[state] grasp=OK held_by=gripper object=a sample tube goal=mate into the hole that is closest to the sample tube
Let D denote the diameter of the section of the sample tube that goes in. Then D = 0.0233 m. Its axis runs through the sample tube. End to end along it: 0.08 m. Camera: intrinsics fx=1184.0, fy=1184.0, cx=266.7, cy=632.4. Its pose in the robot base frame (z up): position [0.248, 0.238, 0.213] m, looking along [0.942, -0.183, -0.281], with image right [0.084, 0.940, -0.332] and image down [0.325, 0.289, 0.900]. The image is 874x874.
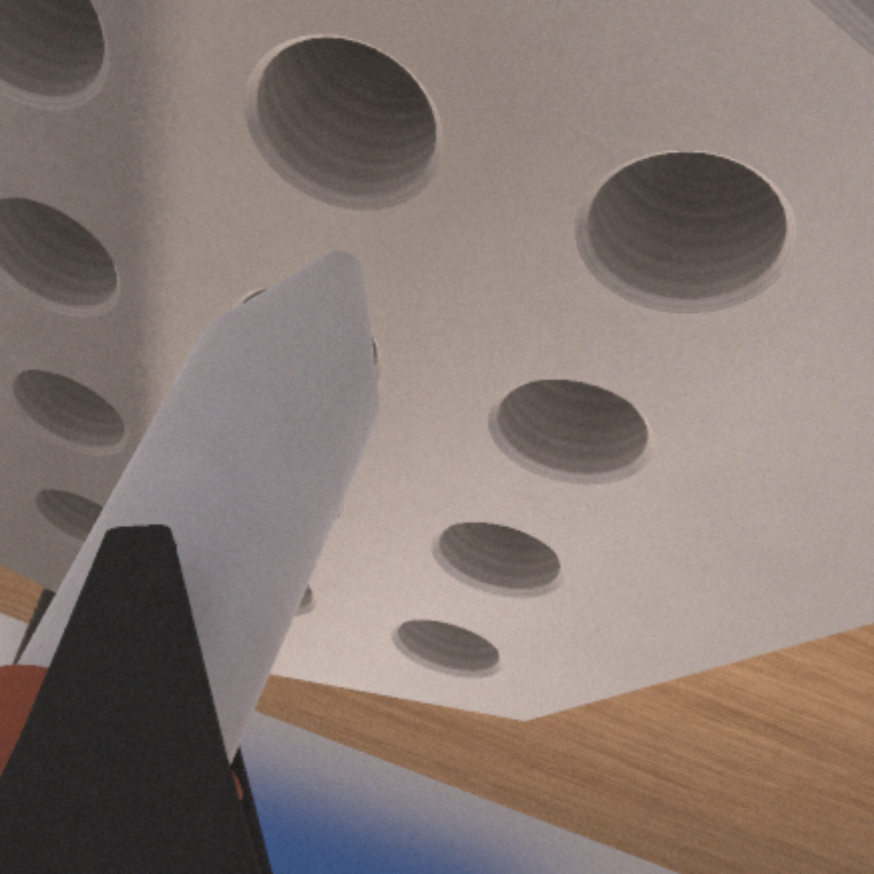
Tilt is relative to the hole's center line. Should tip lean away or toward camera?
toward
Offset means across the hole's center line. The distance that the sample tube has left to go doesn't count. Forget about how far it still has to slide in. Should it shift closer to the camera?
Yes
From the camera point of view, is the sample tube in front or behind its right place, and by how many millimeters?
Behind, 2.4 mm
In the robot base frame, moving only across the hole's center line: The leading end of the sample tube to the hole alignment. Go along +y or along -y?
-y
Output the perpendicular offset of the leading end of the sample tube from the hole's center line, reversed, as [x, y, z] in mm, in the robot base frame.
[-4.3, -6.1, -0.4]
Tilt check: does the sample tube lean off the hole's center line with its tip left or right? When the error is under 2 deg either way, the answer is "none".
right
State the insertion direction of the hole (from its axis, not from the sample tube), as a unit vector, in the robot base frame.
[0.12, -0.02, -0.99]
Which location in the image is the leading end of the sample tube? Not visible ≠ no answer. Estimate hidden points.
(343, 269)
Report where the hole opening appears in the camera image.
(342, 128)
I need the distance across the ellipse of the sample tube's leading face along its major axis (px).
46 px
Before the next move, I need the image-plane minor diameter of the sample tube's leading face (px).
34 px
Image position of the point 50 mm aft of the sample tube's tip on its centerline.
(189, 581)
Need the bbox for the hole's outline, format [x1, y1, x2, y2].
[253, 44, 433, 202]
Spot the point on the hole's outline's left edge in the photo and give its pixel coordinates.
(256, 89)
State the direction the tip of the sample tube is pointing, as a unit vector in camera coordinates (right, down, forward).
[0.35, -0.81, 0.47]
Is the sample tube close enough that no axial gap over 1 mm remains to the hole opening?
no
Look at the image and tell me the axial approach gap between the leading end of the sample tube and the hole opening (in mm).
19.0 mm
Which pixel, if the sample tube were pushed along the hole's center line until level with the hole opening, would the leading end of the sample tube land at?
(385, 164)
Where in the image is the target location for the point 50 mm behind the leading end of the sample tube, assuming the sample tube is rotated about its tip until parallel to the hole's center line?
(206, 606)
